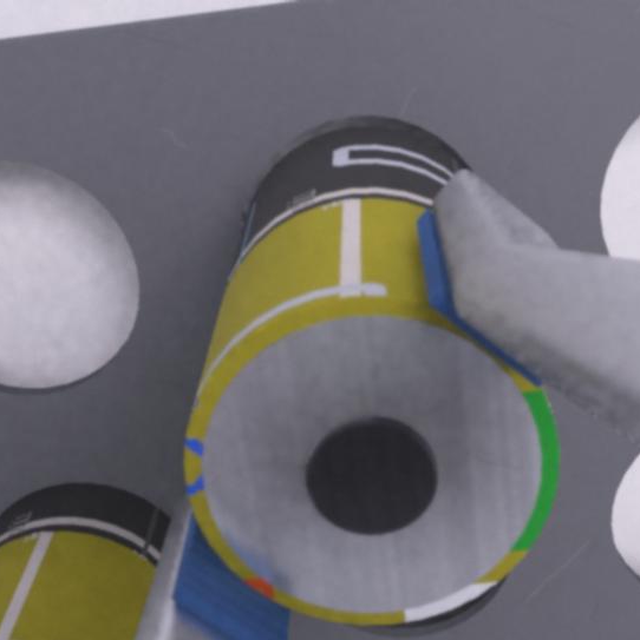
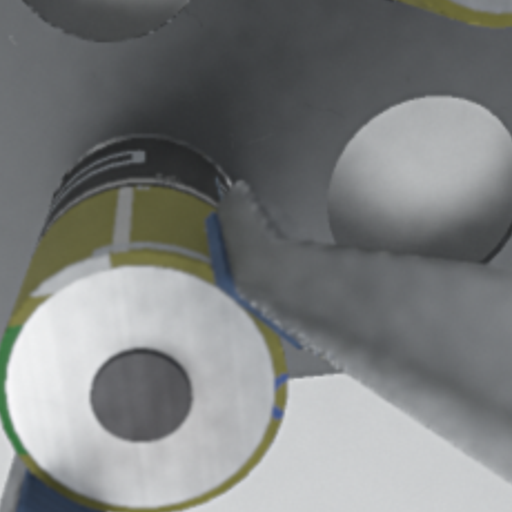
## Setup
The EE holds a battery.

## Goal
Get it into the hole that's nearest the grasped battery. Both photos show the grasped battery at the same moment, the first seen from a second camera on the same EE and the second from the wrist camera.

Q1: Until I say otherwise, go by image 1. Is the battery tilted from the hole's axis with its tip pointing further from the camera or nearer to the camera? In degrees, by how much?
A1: 0°
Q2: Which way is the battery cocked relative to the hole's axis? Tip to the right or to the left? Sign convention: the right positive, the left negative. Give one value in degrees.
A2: 0
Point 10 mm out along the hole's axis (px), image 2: (144,249)
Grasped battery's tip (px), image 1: (366,250)
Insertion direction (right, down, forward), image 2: [0.00, -0.43, 0.90]
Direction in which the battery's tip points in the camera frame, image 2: [0.00, -0.42, 0.91]
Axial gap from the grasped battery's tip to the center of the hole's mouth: 3.1 mm
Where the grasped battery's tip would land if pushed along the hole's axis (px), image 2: (145,230)
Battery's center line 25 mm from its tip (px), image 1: (368,320)
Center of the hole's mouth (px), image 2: (145,231)
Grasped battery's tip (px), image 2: (145,235)
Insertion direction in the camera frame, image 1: [0.00, -0.44, 0.90]
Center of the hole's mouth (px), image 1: (366,241)
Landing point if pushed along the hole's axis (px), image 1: (366,243)
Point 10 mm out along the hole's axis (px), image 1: (367,266)
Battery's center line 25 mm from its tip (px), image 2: (143,285)
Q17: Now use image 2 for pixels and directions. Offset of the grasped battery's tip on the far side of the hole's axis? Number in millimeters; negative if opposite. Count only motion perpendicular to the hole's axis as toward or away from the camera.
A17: -0.2
